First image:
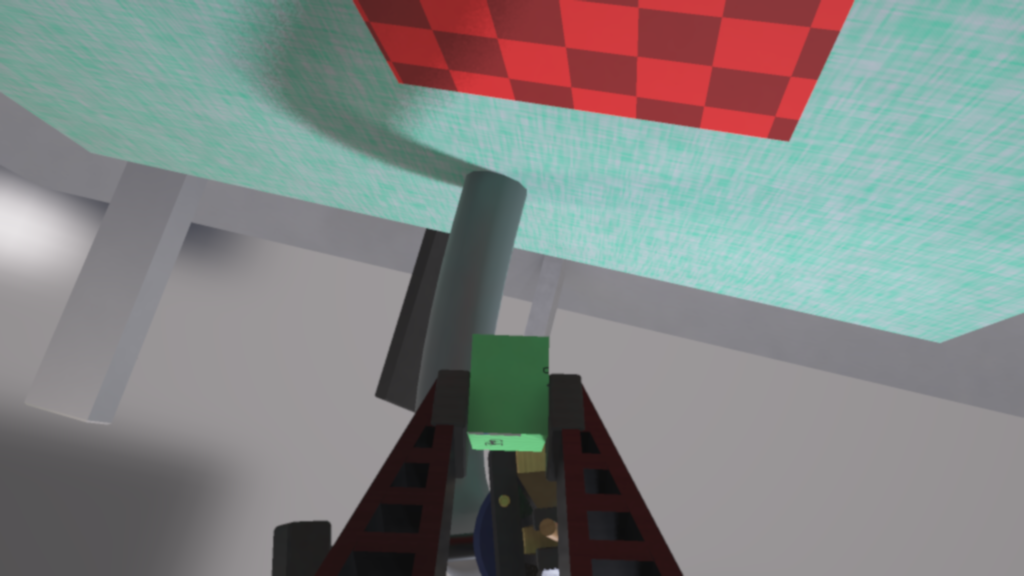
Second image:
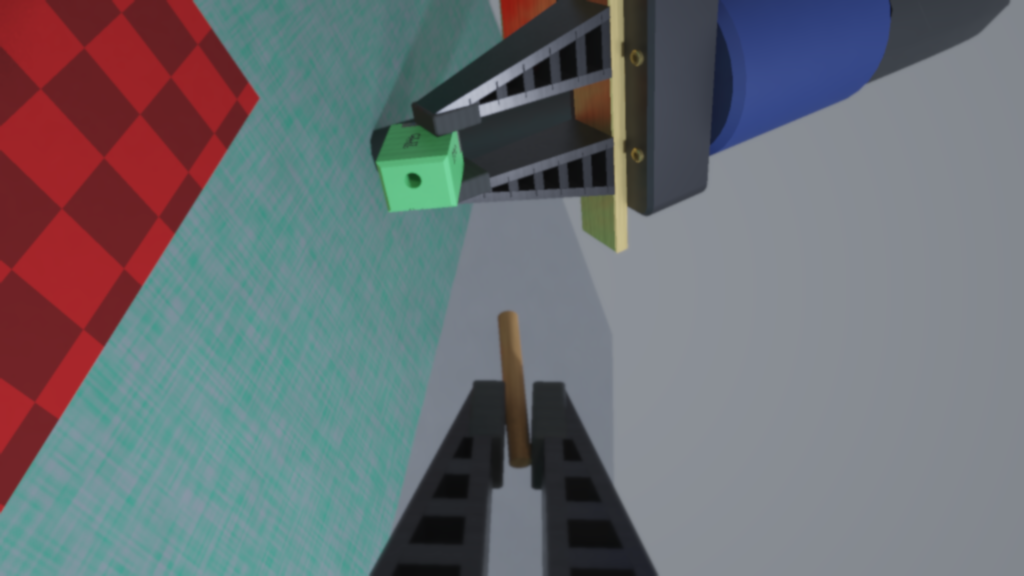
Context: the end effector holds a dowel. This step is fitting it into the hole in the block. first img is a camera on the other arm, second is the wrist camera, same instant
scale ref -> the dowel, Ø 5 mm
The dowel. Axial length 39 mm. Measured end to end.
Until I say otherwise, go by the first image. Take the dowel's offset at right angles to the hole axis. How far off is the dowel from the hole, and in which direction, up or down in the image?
27.9 mm down
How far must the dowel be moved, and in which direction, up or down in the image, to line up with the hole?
27.9 mm up
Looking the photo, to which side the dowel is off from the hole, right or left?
Right
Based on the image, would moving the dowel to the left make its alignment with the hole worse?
No
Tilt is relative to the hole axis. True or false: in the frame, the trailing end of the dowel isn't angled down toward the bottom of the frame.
False
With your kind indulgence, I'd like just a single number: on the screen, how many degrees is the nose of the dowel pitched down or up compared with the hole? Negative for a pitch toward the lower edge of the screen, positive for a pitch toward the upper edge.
+4°
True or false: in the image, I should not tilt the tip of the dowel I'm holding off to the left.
True
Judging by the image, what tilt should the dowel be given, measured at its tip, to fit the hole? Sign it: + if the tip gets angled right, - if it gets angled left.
14°
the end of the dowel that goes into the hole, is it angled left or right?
left
